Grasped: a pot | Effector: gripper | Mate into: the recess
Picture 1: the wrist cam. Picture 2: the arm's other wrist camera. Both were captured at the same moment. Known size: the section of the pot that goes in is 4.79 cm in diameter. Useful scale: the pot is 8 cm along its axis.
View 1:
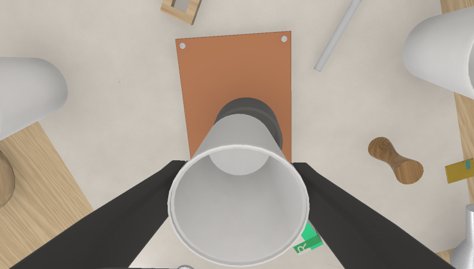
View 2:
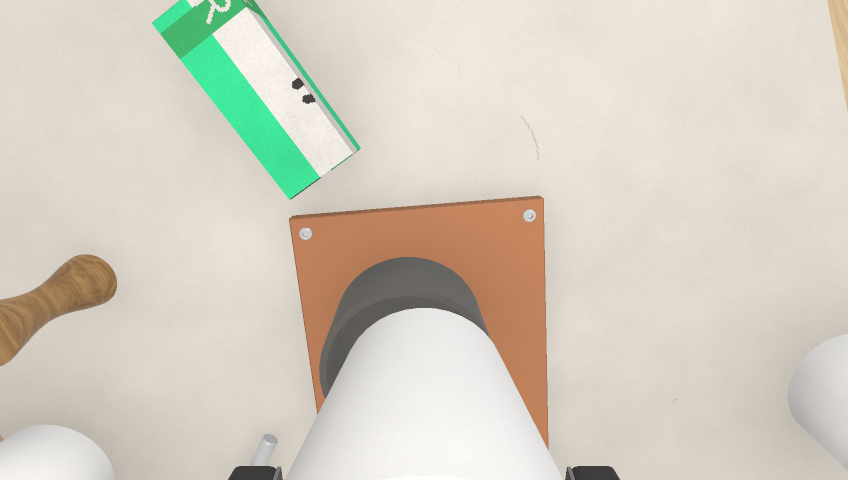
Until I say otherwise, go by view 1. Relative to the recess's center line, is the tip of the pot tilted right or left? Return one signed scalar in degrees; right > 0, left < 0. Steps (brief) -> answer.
Tip at (239, 146)
50 mm back along its center line: (238, 178)
If it were straight, that would be at (236, 178)
The difference has a component of 2.4 px right
At about 1.81 px/mm, that's 2.4 / 1.81 = 1.3 mm
Its back end leans asin(1.3 / 50) = 1° that way, so its tip points left
Answer: -1

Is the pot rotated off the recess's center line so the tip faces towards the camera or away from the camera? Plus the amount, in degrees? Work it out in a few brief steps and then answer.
Tip at (239, 146)
50 mm back along its center line: (238, 178)
If it were straight, that would be at (236, 178)
The difference has a component of 0.1 px towards the camera
At about 1.62 px/mm, that's 0.1 / 1.62 = 0.1 mm
Its back end leans asin(0.1 / 50) = 0° that way
Answer: 0 degrees

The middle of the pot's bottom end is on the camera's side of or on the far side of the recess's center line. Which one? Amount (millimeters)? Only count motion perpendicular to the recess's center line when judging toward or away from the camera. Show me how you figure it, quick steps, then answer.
View 1: tip at (239, 146), recess at (245, 142)
View 2: tip at (424, 383), recess at (408, 373)
Let g be the gap along the axis, d the offset away from view 1's camera, and s the offset to the right in view 1
s ≈ -4.7 mm
In view 1 it looks 2.3 mm out along the axis: 0.35 g + 0.94 d + 0.03 s = 2.3
In view 2 it looks 2.9 mm out along the axis: 0.48 g - 0.88 d - 0.02 s = 2.9
Solving: g = 6.3 mm, d = 0.2 mm
Answer: far side, 0.2 mm
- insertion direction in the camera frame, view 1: [0.04, -0.32, 0.95]
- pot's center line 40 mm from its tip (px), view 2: (424, 478)
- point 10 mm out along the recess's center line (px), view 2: (408, 390)
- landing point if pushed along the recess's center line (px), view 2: (423, 372)
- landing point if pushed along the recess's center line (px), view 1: (239, 142)
